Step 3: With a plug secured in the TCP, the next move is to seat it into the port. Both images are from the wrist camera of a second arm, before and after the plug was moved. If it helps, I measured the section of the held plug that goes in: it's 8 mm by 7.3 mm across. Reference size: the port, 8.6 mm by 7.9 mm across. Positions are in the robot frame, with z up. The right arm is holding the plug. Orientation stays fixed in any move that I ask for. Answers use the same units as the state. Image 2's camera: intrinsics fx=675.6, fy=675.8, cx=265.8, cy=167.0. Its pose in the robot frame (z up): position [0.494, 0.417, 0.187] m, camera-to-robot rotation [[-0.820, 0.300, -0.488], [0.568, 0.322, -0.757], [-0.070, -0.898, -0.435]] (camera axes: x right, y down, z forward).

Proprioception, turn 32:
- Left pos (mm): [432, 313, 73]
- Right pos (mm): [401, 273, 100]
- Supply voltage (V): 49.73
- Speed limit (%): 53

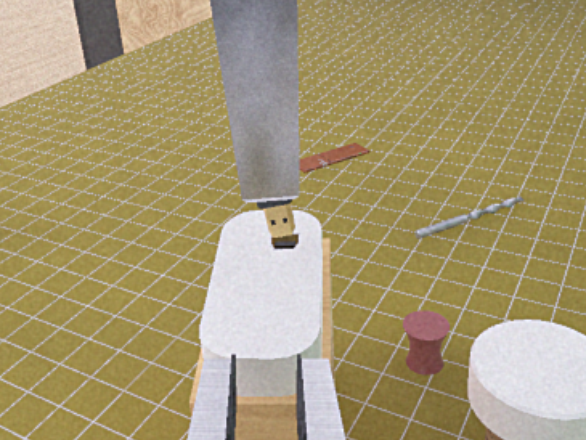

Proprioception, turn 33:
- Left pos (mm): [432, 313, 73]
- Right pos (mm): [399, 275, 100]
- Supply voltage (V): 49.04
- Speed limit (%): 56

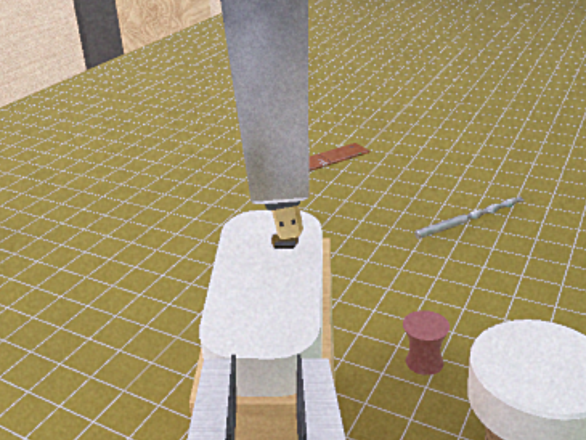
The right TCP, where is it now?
[399, 275, 100]

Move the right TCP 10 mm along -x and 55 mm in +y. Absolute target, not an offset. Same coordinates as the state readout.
[389, 330, 100]

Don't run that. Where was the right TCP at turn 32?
[401, 273, 100]
